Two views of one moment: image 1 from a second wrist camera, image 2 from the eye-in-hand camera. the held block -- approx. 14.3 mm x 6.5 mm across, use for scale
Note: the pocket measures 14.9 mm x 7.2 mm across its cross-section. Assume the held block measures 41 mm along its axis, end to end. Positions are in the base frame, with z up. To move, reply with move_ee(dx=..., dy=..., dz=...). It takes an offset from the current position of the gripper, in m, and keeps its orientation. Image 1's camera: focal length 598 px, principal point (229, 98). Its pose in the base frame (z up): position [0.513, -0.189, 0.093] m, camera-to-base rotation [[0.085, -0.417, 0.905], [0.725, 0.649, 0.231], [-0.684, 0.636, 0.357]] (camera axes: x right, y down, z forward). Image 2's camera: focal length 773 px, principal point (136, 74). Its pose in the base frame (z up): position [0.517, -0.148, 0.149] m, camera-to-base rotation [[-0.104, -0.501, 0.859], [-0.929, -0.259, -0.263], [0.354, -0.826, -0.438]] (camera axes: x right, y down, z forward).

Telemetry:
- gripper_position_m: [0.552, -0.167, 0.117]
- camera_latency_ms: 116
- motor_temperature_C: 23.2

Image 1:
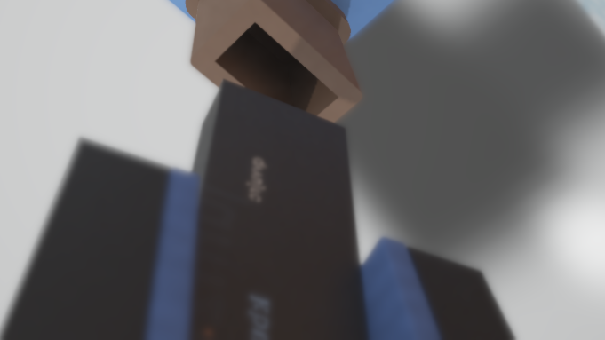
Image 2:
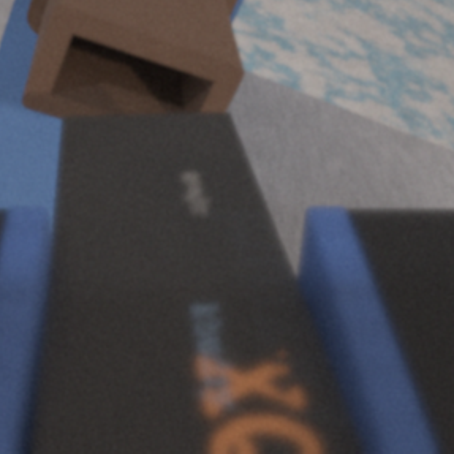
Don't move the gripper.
move_ee(dx=0.000, dy=0.000, dz=0.000)
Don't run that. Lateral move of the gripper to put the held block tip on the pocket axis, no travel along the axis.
move_ee(dx=0.000, dy=0.001, dz=-0.001)
